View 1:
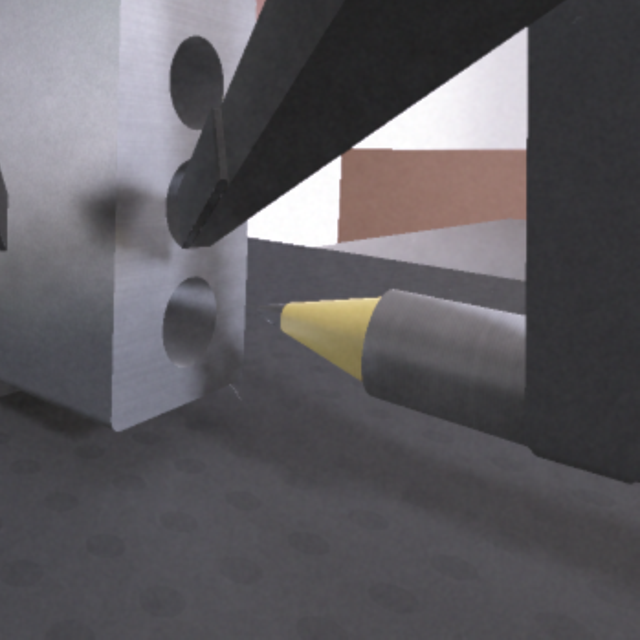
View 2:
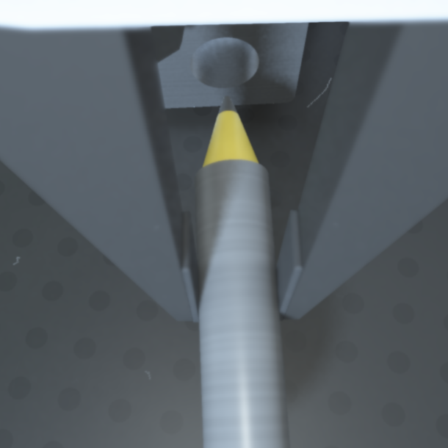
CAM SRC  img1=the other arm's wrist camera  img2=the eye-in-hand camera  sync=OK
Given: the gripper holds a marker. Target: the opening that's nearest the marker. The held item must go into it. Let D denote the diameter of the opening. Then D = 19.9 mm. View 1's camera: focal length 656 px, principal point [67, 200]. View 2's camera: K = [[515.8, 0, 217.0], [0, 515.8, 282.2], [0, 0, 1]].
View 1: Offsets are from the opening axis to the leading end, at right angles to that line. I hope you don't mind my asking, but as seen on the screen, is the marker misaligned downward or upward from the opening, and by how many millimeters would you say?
Upward, 5.4 mm

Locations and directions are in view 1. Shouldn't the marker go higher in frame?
No

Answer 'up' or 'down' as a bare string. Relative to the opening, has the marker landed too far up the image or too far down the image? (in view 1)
up

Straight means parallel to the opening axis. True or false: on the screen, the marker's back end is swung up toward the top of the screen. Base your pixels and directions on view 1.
False

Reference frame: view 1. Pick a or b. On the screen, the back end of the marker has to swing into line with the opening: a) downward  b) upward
b

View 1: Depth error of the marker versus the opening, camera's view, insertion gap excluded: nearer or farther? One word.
nearer
